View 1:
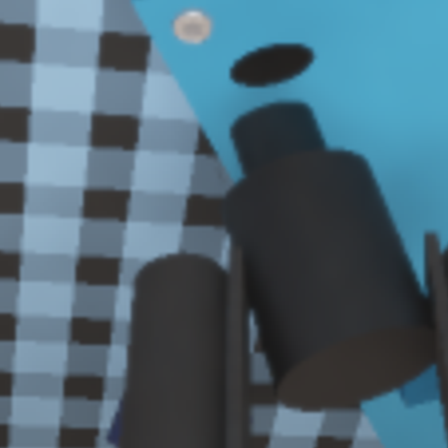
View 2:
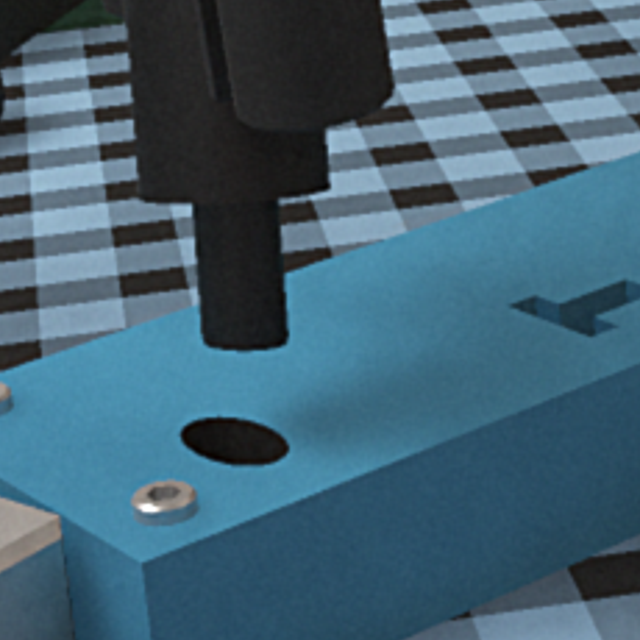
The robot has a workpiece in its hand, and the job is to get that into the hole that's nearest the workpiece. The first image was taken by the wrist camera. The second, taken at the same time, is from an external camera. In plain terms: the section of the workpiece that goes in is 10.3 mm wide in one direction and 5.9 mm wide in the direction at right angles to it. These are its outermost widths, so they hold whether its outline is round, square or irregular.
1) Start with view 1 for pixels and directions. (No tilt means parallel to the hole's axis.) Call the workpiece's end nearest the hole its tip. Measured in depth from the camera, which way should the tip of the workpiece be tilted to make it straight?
Away from the camera
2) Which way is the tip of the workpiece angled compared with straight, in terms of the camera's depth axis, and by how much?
Toward the camera, 6°
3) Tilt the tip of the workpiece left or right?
Right
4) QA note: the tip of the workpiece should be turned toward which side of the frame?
Right
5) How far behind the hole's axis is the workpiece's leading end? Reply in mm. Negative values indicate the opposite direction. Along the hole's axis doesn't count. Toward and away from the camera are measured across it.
2
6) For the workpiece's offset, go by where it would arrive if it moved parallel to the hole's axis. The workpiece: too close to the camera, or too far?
Too far
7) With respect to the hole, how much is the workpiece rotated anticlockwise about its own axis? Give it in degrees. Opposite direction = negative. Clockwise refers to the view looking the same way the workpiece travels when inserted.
-15
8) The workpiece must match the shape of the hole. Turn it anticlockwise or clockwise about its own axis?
anticlockwise
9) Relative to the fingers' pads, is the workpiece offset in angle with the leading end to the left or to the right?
left
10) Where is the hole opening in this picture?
(271, 65)
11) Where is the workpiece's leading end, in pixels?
(270, 118)
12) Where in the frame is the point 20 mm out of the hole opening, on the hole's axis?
(279, 187)
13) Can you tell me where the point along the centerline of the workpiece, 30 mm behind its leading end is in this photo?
(349, 336)
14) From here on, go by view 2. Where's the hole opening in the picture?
(233, 441)
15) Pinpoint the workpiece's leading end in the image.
(245, 342)
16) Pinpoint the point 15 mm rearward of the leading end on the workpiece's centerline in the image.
(230, 138)
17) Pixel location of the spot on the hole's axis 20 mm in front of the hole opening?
(204, 185)
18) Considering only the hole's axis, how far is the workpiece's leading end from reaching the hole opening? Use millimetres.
8 mm
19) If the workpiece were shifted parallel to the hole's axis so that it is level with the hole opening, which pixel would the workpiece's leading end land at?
(256, 439)
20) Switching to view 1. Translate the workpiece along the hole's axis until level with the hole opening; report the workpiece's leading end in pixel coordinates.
(267, 74)
